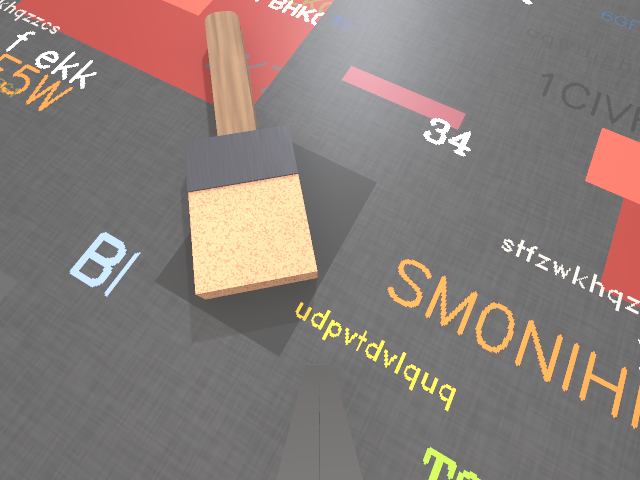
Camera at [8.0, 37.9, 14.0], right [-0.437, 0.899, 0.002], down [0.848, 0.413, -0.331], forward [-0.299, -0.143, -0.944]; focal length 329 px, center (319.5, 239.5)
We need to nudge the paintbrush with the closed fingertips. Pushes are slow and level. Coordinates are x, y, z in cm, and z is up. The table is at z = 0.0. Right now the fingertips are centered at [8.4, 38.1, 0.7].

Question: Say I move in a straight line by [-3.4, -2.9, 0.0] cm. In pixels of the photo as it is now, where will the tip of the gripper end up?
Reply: [292, 257]

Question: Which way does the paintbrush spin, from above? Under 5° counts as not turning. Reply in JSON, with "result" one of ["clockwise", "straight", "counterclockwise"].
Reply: {"result": "straight"}
